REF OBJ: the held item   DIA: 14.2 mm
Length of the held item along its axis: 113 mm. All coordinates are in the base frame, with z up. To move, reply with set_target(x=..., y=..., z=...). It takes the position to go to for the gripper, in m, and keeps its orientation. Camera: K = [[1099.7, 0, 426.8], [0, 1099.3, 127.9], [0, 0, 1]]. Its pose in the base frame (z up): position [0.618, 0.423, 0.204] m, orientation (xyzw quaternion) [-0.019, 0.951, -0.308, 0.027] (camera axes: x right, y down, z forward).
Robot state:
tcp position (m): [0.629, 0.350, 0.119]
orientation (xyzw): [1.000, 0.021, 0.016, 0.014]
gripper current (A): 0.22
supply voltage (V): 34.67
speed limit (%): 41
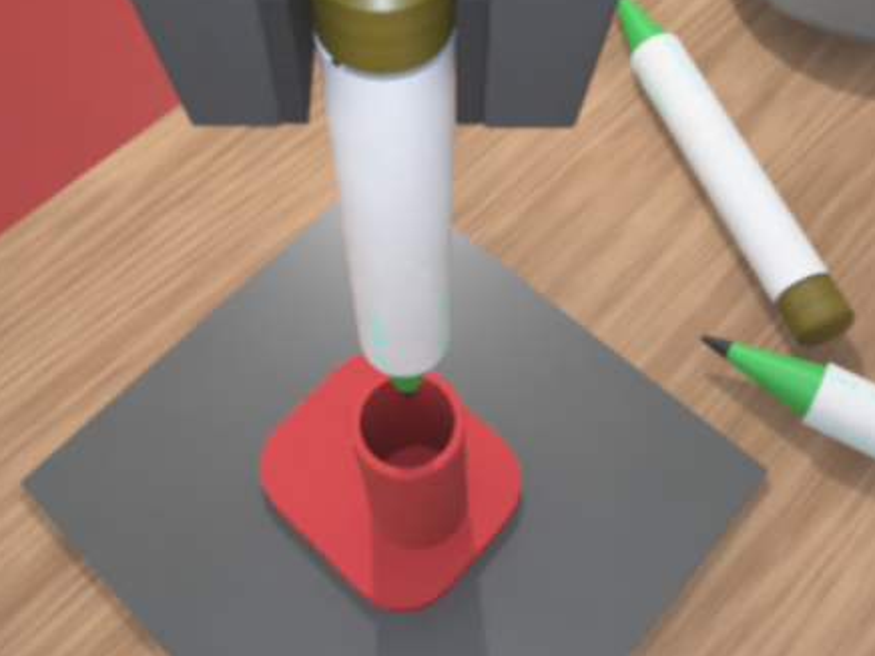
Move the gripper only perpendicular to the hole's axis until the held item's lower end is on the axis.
set_target(x=0.629, y=0.354, z=0.119)
